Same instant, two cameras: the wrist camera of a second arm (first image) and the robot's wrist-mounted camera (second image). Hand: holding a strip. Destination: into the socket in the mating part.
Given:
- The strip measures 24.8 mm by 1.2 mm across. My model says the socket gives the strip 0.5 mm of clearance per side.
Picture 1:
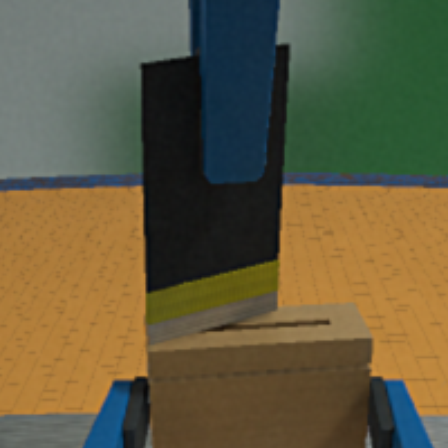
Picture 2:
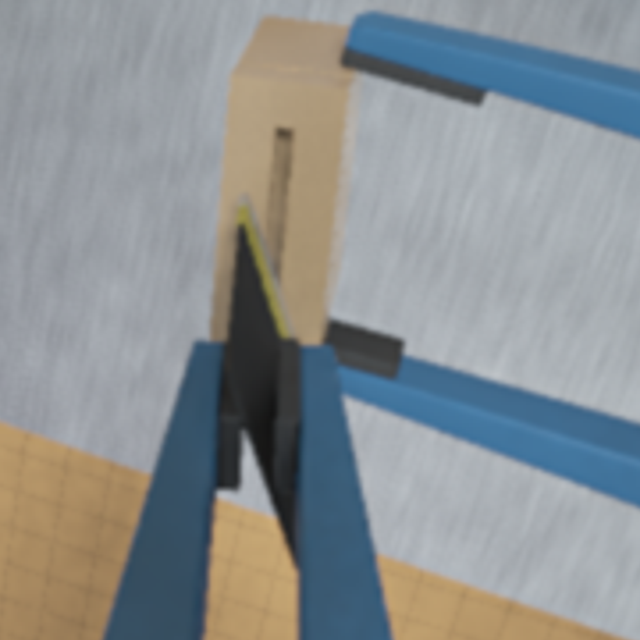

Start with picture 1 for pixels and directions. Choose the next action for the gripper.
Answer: Tilt the strip's tail end 7° away from the viewer, pivoting on its tip. Turn it 22° clockwise, as seen from its tail end. Move the strip 7 mm to the right and 1 mm away from the viewer. Then slide it straight in.
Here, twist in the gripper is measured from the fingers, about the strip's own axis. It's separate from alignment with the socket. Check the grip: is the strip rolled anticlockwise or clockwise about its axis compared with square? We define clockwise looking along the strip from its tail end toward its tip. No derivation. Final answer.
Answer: anticlockwise
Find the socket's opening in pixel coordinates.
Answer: [256, 325]
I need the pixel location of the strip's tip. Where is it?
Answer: [213, 325]
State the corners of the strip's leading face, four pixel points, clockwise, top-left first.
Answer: [146, 342], [273, 307], [277, 310], [149, 345]
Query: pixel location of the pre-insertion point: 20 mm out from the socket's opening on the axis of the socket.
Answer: [256, 216]
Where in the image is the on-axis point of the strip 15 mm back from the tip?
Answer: [214, 248]
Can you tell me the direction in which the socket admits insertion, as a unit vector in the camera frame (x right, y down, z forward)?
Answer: [-0.03, 0.83, 0.56]
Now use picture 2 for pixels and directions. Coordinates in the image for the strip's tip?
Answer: [272, 279]
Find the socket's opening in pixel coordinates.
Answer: [275, 224]
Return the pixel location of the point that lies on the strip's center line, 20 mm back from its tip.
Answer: [269, 348]
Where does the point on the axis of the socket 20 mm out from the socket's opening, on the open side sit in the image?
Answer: [252, 289]
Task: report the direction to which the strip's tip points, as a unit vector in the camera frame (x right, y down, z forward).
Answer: [-0.04, -0.53, 0.85]
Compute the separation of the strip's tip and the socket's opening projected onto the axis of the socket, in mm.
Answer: 1
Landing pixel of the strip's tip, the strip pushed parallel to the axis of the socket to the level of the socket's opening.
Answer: [272, 277]
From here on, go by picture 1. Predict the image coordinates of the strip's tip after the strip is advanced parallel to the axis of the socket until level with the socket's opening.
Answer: [213, 328]
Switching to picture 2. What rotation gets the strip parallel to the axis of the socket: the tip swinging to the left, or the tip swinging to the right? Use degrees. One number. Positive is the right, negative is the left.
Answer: 6
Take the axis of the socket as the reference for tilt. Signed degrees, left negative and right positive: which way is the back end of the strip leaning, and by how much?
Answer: +6°
